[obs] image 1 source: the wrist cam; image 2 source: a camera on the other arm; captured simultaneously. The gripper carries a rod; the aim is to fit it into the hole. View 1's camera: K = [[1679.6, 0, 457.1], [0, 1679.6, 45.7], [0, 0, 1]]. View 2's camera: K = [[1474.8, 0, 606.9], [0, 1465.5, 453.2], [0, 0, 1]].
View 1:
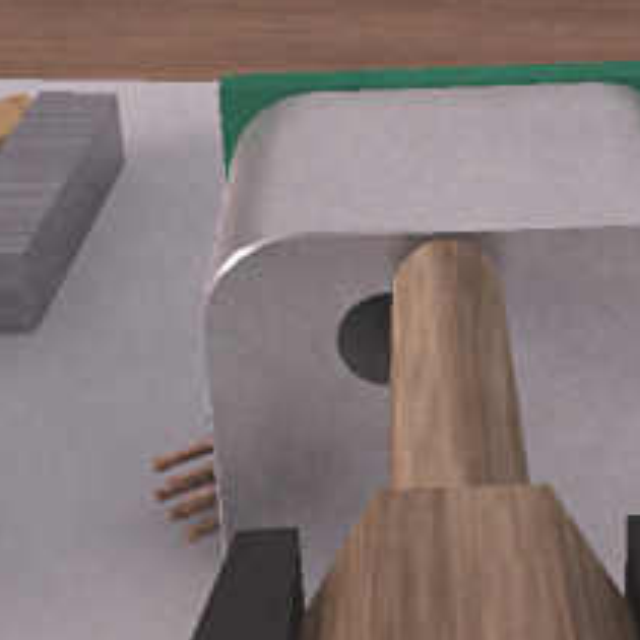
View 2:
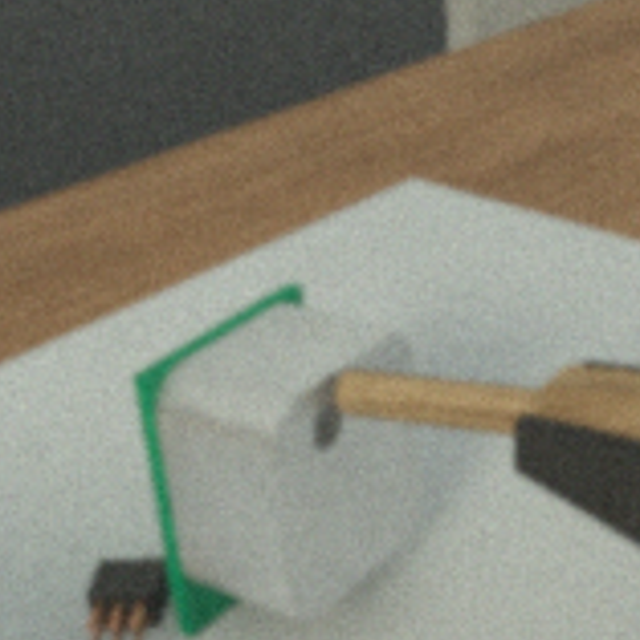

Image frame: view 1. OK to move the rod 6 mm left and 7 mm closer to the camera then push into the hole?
No. That move goes the wrong way. Tilt the rod's rear end 9° farther from the camera, pivoting on its tip. Shift the rod 6 mm left and 7 mm farther from the camera. Then push it straight in.
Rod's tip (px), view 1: [447, 291]
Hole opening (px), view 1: [392, 340]
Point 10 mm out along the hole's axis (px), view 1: [391, 398]
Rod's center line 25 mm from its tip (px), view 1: [454, 409]
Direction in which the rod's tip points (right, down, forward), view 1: [-0.03, -0.25, 0.97]
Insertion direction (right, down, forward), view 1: [-0.03, -0.40, 0.92]
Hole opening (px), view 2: [328, 427]
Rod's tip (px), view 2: [350, 392]
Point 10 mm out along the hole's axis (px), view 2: [364, 438]
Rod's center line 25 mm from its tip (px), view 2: [442, 402]
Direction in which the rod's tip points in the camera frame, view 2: [-0.88, -0.11, 0.47]
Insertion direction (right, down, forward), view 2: [-0.89, -0.25, 0.39]
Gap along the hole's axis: 3 mm
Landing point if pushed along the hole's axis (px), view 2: [340, 389]
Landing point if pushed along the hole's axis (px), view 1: [447, 277]
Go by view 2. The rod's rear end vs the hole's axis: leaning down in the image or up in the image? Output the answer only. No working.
Up
